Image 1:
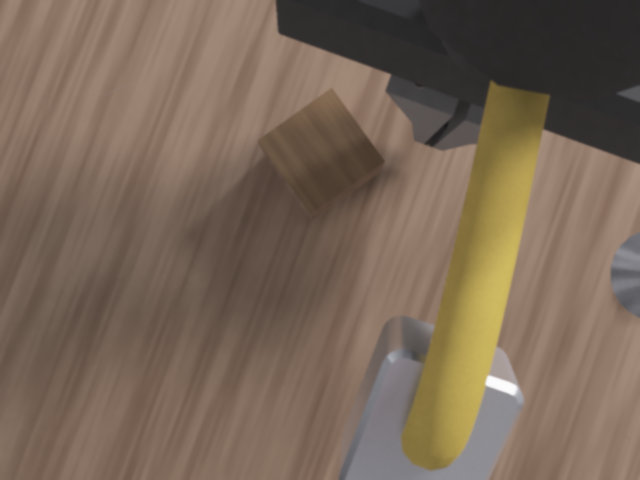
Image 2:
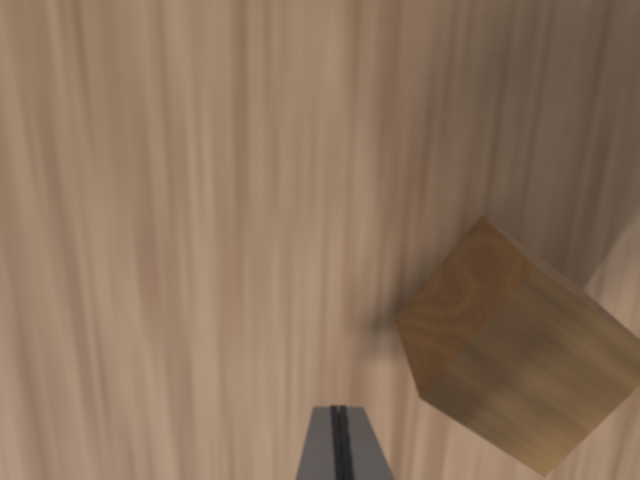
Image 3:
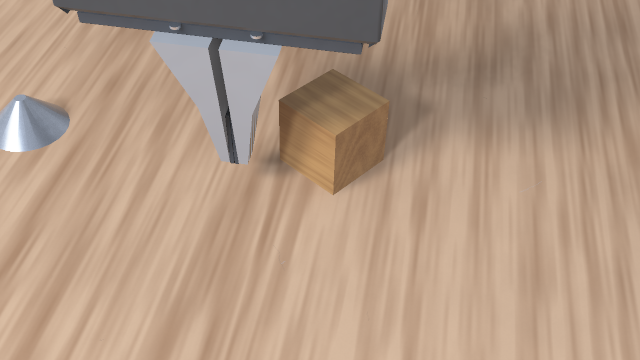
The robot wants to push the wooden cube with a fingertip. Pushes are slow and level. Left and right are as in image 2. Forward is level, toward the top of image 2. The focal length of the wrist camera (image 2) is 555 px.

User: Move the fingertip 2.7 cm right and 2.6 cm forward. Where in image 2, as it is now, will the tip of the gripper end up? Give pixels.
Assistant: (442, 331)

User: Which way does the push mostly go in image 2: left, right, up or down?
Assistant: right

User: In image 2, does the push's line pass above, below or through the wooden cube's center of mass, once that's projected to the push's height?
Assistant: Above it

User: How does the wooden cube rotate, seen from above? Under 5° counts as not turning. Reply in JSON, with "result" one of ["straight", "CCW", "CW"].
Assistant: {"result": "CW"}
